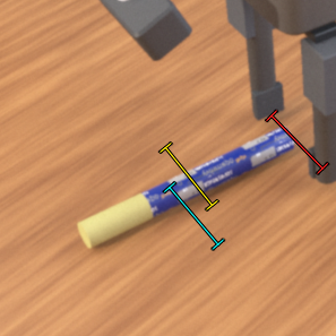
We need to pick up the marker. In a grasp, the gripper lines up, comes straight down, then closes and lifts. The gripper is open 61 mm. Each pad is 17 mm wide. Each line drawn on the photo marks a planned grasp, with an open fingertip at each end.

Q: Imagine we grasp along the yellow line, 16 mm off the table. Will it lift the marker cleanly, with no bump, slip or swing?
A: No
